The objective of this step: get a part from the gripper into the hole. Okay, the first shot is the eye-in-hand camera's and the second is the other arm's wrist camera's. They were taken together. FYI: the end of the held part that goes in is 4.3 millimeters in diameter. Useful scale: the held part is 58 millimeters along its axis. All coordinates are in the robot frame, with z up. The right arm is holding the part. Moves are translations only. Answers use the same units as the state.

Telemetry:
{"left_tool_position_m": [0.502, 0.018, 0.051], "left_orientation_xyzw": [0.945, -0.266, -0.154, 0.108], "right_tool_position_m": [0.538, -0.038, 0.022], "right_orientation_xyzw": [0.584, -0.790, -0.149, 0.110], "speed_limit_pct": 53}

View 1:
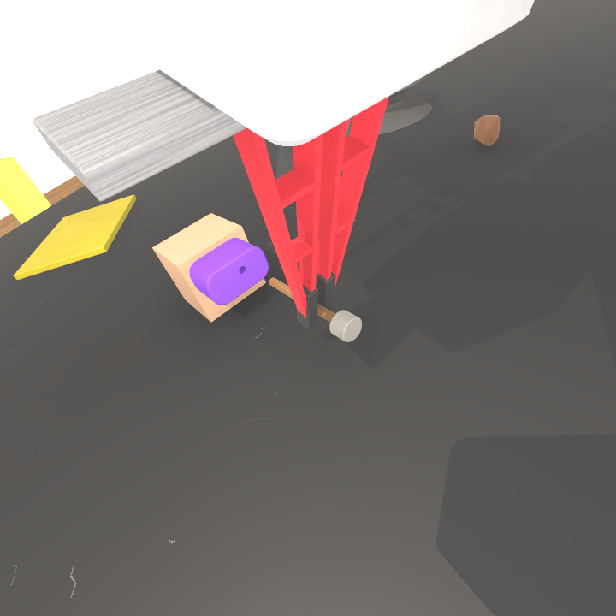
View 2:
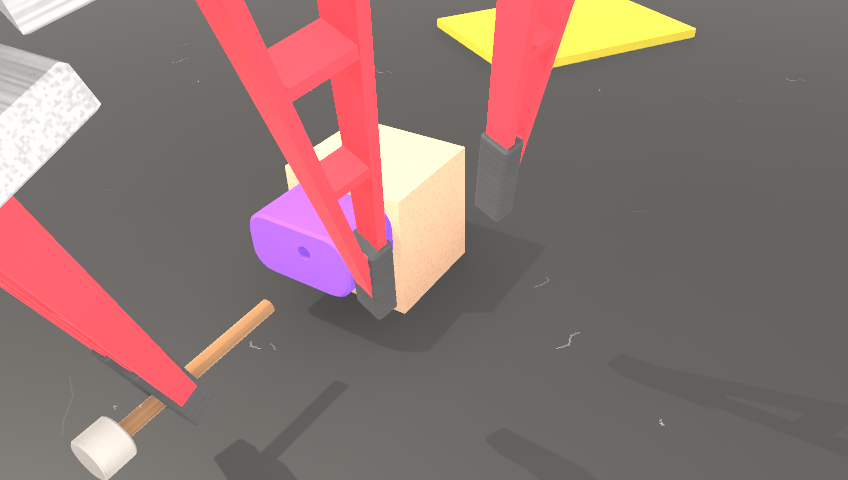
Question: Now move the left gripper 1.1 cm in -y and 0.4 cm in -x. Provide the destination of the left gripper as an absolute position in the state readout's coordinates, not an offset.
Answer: [0.498, 0.007, 0.051]
